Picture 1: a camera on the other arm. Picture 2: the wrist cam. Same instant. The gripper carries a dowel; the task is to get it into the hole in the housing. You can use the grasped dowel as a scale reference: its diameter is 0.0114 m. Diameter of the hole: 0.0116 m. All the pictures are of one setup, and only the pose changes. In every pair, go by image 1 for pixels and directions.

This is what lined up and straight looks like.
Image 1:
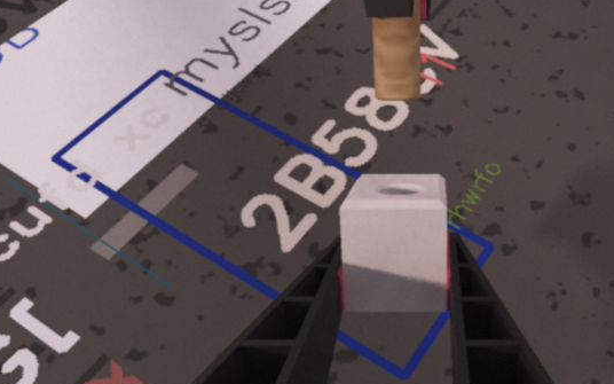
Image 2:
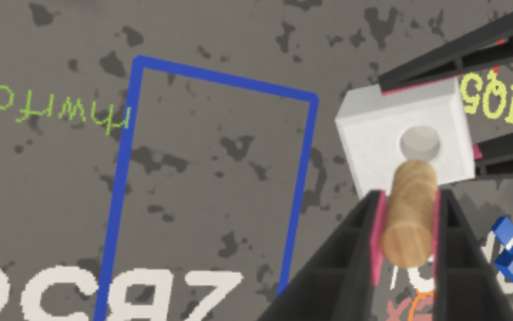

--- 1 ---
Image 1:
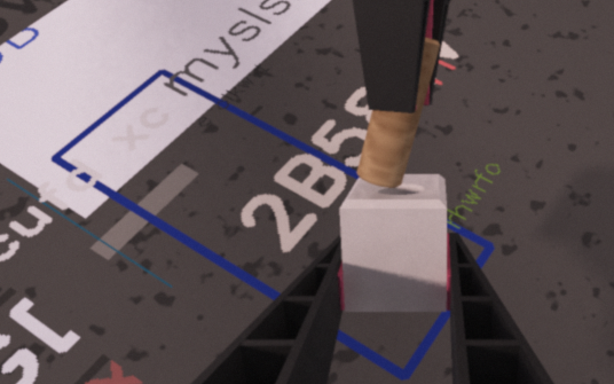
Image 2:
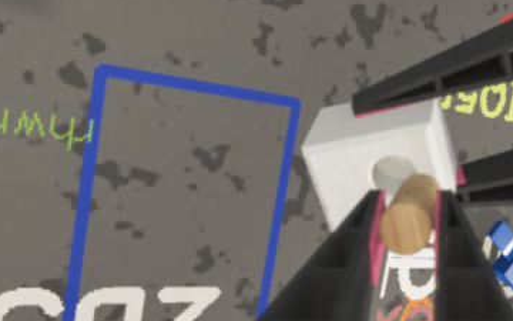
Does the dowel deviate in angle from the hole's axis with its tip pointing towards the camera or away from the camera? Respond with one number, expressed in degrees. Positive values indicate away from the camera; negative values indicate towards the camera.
4
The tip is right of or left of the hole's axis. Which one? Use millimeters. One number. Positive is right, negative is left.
-5
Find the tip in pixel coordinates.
[378, 180]

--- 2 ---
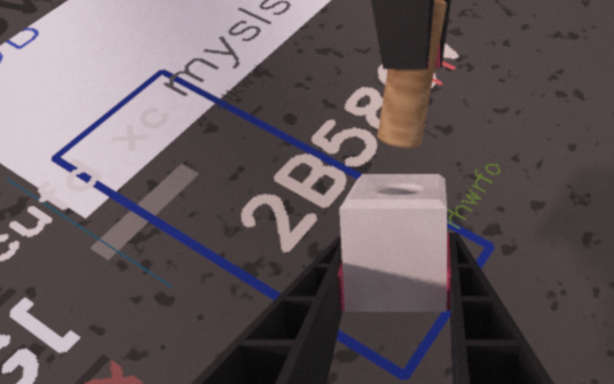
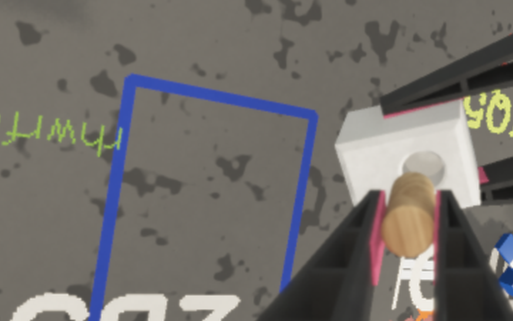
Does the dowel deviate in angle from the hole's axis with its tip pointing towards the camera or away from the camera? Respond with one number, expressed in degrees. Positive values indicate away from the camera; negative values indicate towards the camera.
5
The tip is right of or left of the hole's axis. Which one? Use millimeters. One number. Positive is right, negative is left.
0
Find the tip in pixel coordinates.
[398, 142]

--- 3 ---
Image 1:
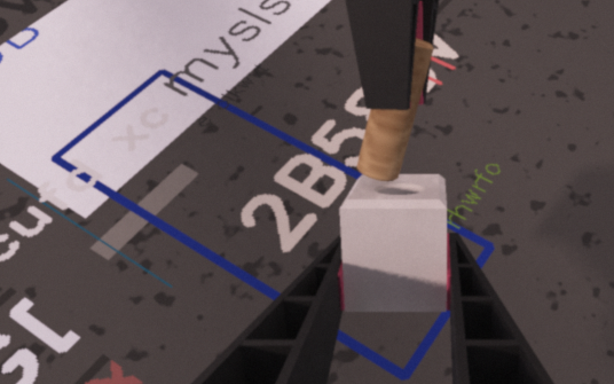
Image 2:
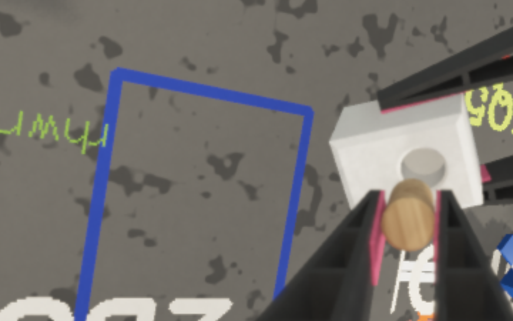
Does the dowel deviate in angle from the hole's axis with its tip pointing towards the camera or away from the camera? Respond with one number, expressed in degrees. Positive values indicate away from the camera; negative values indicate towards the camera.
8
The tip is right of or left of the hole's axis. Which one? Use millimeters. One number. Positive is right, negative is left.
-6
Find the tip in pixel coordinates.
[377, 173]

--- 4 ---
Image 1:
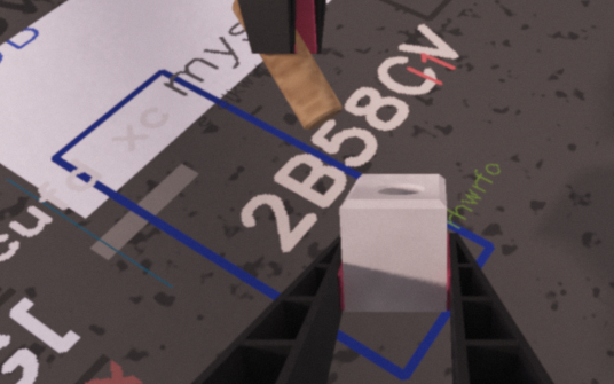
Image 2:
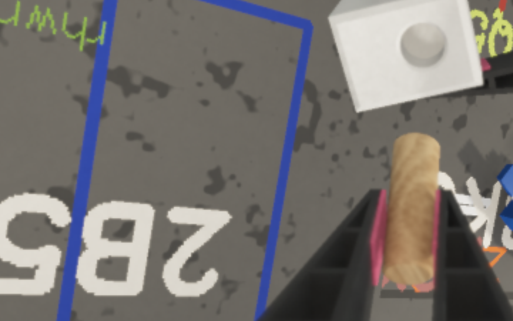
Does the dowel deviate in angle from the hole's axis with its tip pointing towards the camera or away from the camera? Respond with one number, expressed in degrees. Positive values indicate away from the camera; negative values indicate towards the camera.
-13
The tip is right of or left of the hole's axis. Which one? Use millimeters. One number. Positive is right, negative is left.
-19
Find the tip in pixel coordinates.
[324, 119]

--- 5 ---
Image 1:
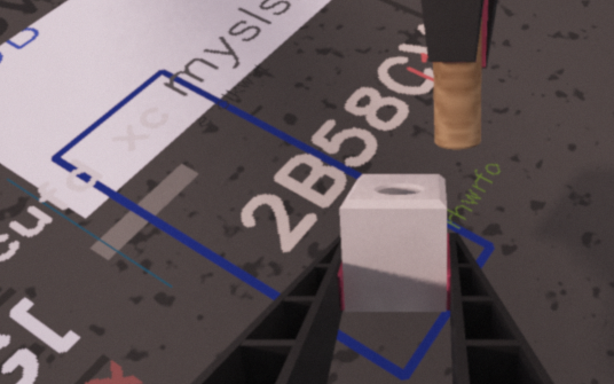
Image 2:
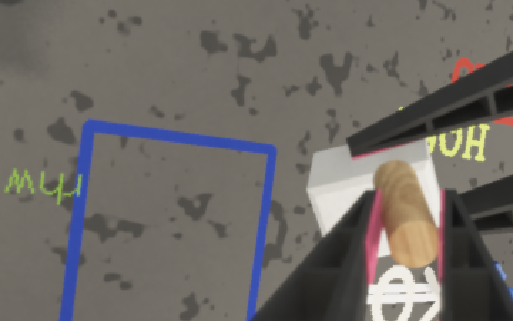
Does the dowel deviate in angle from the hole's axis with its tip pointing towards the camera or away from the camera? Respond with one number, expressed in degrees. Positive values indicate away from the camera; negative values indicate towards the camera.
6
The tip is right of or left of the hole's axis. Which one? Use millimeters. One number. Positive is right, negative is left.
15
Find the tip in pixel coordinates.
[457, 144]
